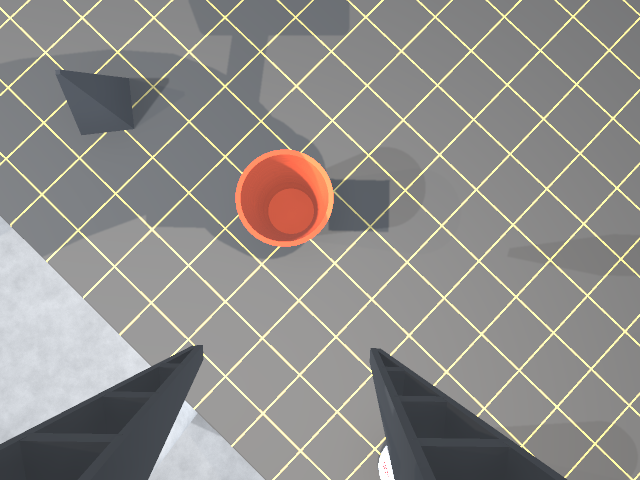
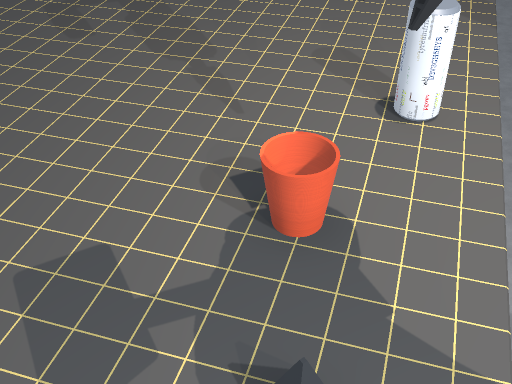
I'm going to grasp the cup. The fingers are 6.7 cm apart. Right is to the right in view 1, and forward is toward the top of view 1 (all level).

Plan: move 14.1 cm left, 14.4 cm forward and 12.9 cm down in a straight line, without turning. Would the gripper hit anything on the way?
No
